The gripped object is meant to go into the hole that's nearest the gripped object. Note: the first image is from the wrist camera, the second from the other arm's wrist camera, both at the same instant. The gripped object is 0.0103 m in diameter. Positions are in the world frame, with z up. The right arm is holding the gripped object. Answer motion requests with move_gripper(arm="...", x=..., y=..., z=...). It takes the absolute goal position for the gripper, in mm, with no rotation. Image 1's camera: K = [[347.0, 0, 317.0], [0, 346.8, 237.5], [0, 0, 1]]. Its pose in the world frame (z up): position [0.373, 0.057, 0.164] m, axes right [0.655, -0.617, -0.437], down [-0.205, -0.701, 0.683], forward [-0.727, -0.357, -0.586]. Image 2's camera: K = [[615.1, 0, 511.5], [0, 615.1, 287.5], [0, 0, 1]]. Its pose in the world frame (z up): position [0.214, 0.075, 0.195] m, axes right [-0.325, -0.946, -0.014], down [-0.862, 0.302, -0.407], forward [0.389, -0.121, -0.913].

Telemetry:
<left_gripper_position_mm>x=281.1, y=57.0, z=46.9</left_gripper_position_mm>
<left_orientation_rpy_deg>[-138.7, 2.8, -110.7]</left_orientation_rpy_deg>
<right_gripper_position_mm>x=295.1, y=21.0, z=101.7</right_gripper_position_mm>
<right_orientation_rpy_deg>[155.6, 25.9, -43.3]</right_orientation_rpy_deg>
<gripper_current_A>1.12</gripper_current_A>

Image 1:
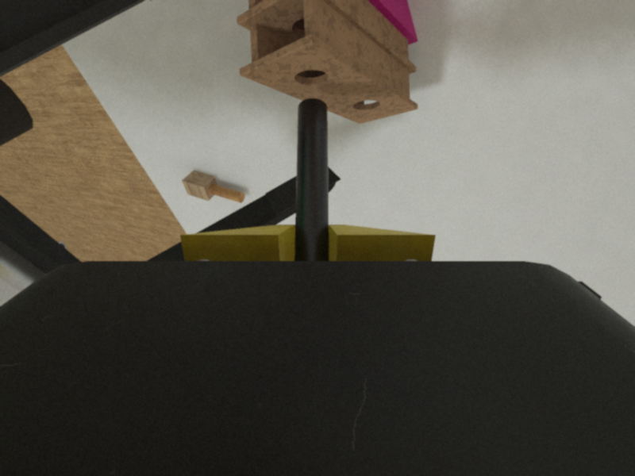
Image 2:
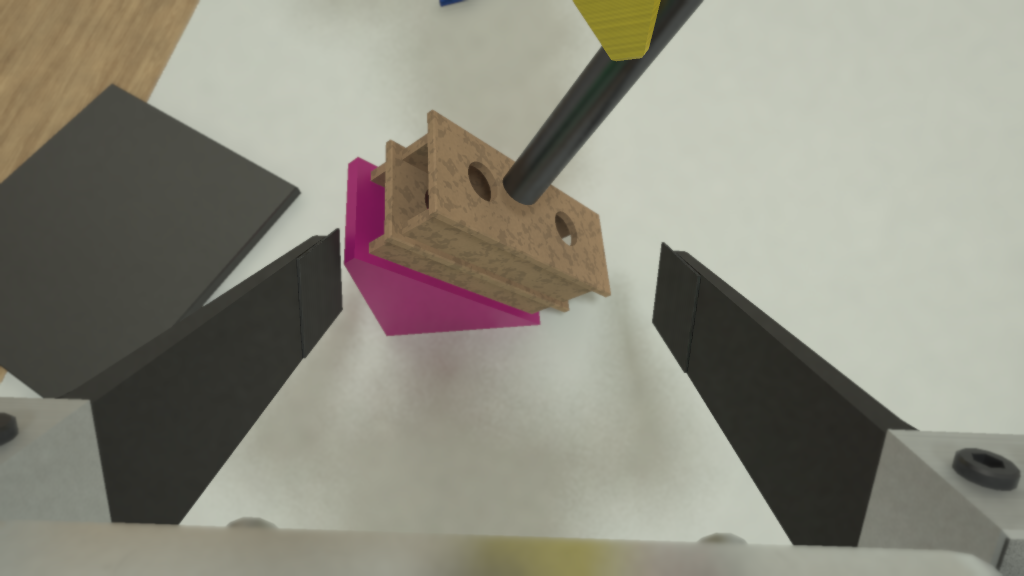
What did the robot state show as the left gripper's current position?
x=281.1, y=57.0, z=46.9

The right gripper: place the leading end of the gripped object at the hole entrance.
move_gripper(arm="right", x=301.2, y=28.9, z=100.5)
